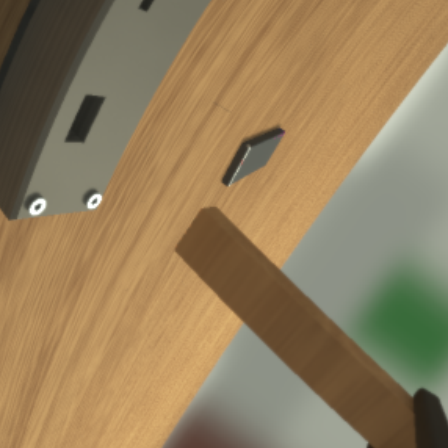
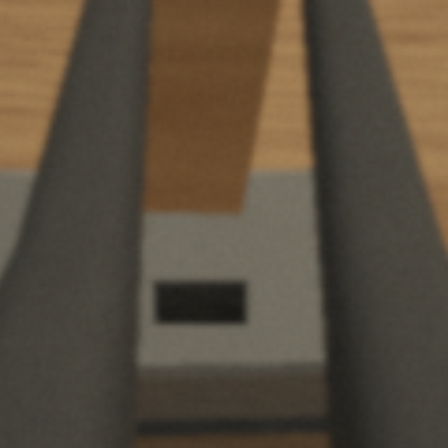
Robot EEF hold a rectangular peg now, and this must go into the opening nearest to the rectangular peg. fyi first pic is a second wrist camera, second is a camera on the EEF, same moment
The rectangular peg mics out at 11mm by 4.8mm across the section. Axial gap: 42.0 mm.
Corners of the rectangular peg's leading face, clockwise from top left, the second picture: (145, 178), (237, 180), (238, 212), (145, 210)
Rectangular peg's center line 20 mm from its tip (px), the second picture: (201, 114)
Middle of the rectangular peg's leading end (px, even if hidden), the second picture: (191, 195)
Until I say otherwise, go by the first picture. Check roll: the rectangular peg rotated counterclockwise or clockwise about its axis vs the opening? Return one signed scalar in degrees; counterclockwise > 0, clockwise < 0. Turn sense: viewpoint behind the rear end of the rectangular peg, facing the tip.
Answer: -0.4
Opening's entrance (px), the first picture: (84, 119)
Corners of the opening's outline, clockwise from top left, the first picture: (86, 94), (105, 97), (83, 142), (64, 141)
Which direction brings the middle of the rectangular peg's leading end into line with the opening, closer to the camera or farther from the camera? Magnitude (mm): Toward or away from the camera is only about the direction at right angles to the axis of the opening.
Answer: 1.5 mm farther
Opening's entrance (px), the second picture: (199, 302)
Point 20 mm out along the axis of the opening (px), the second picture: (196, 251)
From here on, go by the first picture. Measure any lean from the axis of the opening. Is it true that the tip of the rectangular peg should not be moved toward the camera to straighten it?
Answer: Yes
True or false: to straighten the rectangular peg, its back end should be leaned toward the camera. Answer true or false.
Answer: true
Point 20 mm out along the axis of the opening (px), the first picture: (133, 165)
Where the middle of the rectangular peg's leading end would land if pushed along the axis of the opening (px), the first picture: (79, 118)
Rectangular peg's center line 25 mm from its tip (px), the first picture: (281, 315)
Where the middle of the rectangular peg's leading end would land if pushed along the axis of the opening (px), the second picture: (199, 314)
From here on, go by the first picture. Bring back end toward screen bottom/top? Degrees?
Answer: Toward screen top, 3.0°
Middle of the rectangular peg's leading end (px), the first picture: (193, 227)
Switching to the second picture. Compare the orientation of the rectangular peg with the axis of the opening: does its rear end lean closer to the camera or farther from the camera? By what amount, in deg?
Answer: 1.3° farther
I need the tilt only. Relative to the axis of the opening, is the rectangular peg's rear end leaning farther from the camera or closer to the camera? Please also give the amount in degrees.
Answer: 1.3° farther
